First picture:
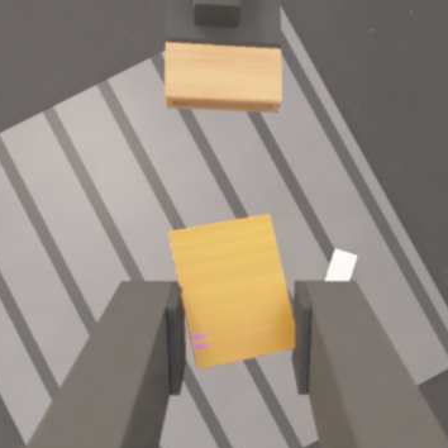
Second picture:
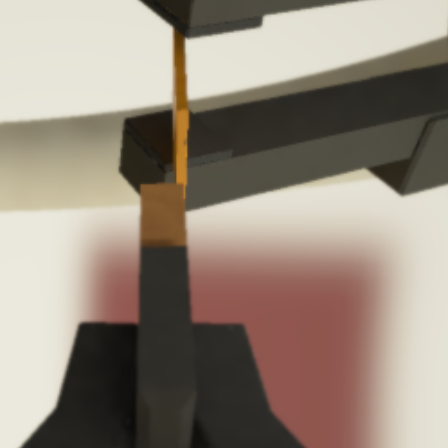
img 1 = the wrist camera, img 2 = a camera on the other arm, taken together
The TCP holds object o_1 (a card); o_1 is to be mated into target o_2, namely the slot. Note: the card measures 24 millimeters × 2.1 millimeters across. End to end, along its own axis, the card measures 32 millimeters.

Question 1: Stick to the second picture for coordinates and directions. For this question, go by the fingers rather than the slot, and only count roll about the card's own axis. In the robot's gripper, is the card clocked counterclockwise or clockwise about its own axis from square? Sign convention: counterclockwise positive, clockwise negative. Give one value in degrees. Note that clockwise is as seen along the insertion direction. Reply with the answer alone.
-8
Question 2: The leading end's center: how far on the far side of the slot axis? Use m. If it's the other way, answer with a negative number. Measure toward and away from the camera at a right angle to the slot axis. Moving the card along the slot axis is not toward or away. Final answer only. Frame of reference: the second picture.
0.0016
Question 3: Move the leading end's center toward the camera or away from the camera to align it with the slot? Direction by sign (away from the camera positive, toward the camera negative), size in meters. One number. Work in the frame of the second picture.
-0.0016
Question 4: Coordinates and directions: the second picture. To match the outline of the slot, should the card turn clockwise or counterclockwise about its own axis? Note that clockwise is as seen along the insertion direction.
Counterclockwise
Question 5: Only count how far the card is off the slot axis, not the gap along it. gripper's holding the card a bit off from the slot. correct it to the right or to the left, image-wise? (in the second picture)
to the left
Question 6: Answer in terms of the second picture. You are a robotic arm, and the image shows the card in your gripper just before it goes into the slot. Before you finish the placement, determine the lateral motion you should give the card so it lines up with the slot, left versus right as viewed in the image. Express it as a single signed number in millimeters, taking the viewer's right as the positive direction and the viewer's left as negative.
-4.5 mm
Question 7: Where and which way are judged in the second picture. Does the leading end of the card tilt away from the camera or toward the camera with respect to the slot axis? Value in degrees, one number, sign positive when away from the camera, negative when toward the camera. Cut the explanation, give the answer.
12
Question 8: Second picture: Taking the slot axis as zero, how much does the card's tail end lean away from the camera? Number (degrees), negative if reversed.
-12
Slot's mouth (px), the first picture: [223, 105]
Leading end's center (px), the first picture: [219, 223]
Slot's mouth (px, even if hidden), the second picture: [158, 258]
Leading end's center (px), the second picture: [181, 161]
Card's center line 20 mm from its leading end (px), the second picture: [178, 92]
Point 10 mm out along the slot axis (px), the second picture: [158, 222]
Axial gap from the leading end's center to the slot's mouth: 0.0312 m
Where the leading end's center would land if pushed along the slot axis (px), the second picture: [186, 264]
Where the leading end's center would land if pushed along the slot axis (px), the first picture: [219, 96]
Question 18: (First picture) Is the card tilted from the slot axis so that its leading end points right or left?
Left
